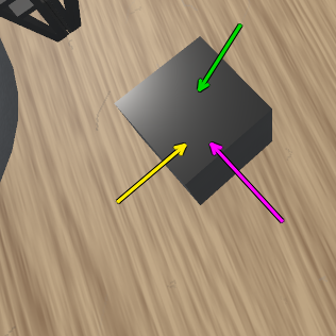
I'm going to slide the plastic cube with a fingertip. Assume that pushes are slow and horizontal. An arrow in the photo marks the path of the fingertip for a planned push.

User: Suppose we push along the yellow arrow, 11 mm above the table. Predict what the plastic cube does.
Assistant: It slides along with almost no turn.
